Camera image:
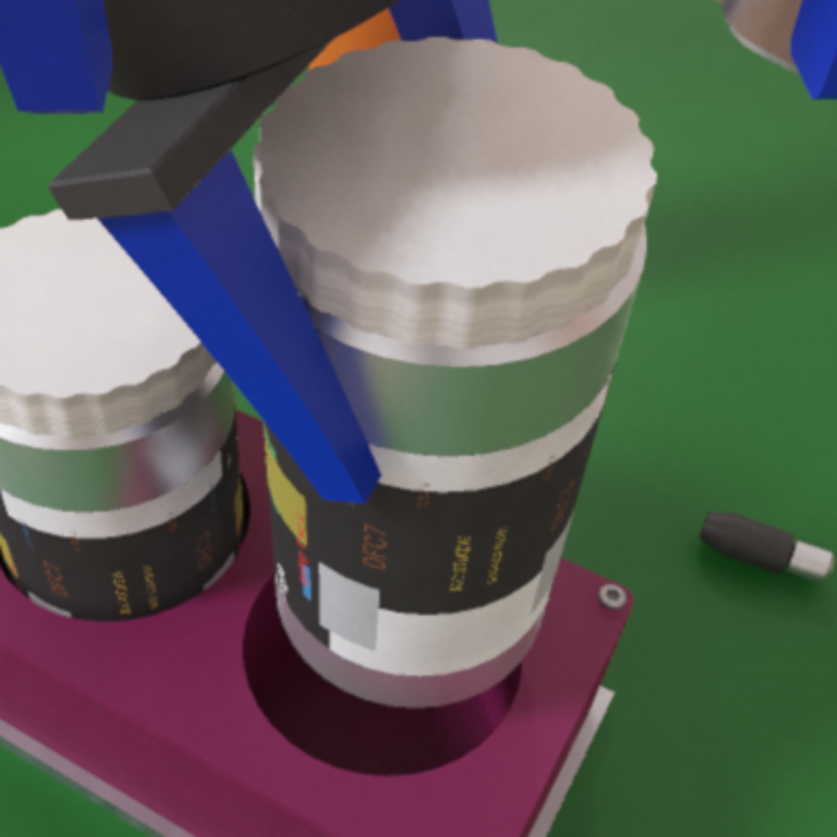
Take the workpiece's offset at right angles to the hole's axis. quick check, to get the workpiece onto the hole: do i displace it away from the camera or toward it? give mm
toward the camera, 9 mm
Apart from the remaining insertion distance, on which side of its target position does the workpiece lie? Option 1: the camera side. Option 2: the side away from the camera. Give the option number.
2
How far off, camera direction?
9 mm too far from the camera.
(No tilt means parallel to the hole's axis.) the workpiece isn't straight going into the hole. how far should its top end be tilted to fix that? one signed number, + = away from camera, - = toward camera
+3°
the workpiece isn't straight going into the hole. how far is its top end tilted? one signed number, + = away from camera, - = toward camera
-3°
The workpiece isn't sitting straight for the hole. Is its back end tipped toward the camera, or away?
Toward
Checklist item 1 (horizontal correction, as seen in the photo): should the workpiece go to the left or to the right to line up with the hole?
Left
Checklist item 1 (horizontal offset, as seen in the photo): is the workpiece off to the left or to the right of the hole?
Right
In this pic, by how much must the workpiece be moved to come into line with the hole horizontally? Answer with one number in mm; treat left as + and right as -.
+5 mm
